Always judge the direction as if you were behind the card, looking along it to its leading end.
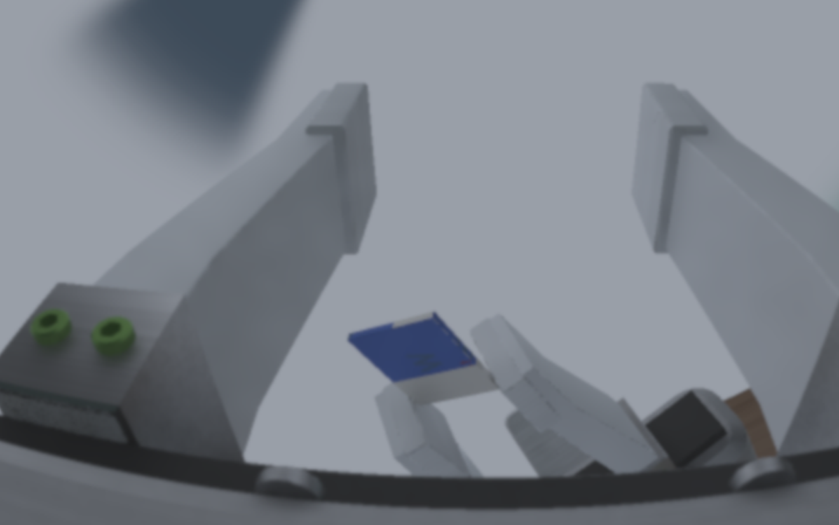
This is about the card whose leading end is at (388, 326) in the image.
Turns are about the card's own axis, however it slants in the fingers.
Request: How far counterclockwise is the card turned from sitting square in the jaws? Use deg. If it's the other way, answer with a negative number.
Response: 27
